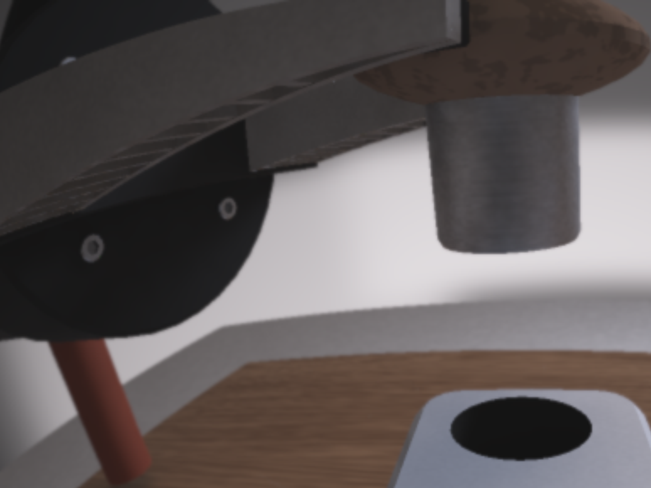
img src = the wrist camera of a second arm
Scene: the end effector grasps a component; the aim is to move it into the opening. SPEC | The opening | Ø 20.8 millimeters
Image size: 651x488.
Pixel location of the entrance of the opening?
(521, 425)
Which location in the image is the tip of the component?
(509, 238)
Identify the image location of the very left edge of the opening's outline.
(450, 426)
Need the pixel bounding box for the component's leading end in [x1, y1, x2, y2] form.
[441, 225, 577, 254]
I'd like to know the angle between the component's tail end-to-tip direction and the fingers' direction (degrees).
90 deg
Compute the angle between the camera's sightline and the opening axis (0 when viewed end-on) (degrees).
63 deg
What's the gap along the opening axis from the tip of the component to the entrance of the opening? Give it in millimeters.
26.8 mm
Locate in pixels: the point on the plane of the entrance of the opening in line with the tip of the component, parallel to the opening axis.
(511, 416)
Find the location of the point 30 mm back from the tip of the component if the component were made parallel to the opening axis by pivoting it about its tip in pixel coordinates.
(508, 21)
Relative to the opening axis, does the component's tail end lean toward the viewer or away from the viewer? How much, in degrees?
toward, 5 deg
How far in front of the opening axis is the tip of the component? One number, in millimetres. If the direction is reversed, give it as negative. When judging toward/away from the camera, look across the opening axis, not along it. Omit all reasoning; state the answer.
-3.0
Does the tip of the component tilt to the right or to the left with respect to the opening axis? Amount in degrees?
right, 2 deg
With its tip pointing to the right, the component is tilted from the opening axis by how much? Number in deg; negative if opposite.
2
